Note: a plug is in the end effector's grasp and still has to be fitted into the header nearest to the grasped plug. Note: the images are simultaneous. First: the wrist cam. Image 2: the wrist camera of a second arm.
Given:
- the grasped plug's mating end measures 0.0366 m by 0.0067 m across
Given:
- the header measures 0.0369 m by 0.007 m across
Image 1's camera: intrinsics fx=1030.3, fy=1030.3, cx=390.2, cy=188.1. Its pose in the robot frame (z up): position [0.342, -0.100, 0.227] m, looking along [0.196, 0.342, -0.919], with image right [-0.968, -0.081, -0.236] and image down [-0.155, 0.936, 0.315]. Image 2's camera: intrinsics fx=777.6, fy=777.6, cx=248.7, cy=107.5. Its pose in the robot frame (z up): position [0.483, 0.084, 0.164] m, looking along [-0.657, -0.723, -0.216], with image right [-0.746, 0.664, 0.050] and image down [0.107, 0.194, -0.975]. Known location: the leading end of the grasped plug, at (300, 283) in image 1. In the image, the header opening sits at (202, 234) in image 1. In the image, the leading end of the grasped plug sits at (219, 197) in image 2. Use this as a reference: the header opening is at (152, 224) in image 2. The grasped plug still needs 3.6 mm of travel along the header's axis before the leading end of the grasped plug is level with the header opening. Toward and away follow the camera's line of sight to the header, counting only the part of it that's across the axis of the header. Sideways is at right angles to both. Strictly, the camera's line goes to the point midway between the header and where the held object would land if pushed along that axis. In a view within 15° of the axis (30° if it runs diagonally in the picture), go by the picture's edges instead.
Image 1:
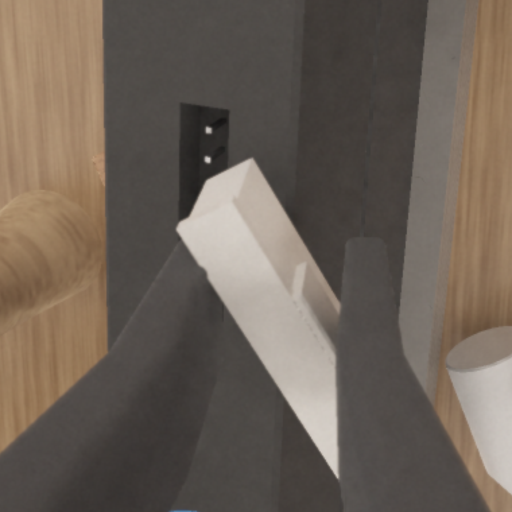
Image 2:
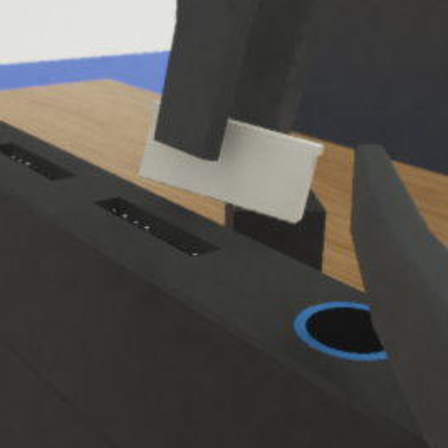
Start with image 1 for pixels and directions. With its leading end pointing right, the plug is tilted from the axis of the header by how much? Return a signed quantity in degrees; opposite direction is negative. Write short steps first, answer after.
Leading end at (300, 283)
10 mm back along its center line: (293, 319)
If it were straight, that would be at (274, 315)
The difference has a component of 16.4 px right
At about 8.06 px/mm, that's 16.4 / 8.06 = 2.0 mm
Its tail end leans asin(2.0 / 10) = 12° that way, so its leading end points left
So: -12
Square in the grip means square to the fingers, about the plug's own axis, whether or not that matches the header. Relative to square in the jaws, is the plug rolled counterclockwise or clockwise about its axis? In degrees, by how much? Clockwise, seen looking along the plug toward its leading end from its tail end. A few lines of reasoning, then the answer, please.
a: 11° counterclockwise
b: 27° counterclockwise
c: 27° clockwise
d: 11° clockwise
Across its leading end, its midline runs from (278, 293) to (322, 272)
Square in the fingers, that would run from (274, 283) to (325, 283)
So it's rolled about 27° counterclockwise
So: b
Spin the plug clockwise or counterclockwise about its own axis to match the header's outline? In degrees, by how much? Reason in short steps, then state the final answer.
Across its leading end, its midline runs from (278, 293) to (322, 272)
Matched to the header, that would run from (274, 281) to (325, 285)
So it's rolled about 32° counterclockwise
So: clockwise, 32°
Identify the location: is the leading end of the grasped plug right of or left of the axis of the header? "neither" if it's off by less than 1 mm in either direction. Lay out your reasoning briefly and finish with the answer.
Leading end at (300, 283), header at (202, 234)
Gap along the axis ≈ 3.6 mm
Pushed straight in, it lands at (308, 272)
Its miss has a component of 103.0 px right
Scale that way ≈ 7.31 px/mm
Offset = 103.0 / 7.31 = 14.1 mm
So: right
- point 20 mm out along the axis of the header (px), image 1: (134, 294)
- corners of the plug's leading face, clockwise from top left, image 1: (207, 179), (252, 157), (386, 379), (343, 398)
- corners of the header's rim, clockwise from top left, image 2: (92, 202), (119, 196), (221, 248), (193, 257)
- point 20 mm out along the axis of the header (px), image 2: (154, 131)
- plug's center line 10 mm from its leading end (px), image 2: (230, 153)
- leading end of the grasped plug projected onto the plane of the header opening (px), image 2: (218, 213)
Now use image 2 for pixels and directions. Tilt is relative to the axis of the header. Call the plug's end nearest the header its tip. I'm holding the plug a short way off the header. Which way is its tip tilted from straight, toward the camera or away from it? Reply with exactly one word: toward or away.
toward
